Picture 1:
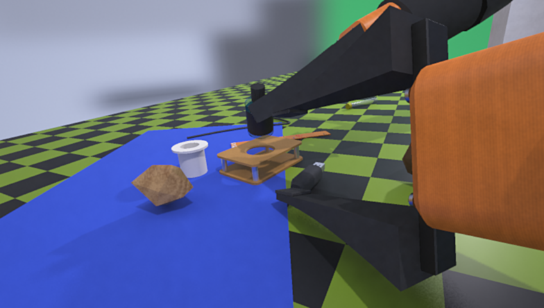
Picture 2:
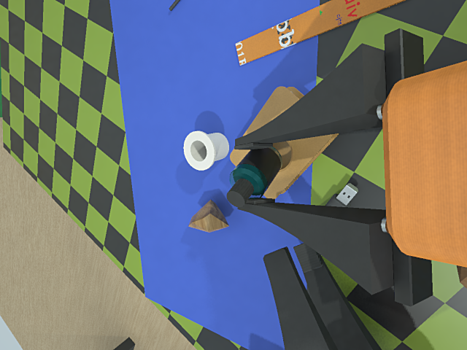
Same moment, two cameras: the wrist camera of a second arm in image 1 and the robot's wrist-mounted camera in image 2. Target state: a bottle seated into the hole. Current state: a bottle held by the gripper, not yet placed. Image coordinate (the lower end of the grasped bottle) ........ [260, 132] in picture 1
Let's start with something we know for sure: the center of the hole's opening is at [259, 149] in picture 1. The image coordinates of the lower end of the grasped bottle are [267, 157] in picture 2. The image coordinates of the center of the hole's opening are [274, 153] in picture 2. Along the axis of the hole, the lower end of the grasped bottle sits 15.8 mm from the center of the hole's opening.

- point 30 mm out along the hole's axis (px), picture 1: [256, 117]
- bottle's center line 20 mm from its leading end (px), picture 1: [259, 113]
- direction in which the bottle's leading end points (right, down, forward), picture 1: [0.03, 0.76, 0.65]
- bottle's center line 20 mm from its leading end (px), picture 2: [254, 174]
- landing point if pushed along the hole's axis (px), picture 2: [277, 153]
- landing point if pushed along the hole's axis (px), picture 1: [262, 149]
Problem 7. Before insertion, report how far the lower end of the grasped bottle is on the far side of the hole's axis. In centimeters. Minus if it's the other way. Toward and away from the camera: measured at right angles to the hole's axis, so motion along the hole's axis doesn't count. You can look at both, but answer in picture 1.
+0.01
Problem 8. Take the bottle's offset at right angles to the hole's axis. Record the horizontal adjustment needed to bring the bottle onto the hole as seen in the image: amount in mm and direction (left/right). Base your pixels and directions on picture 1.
2.3 mm left
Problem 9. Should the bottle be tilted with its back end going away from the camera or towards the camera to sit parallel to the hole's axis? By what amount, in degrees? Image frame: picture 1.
21° away
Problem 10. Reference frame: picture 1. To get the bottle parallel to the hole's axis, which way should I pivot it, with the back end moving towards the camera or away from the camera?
away
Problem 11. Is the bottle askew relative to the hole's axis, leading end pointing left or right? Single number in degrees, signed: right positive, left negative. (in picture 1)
-1
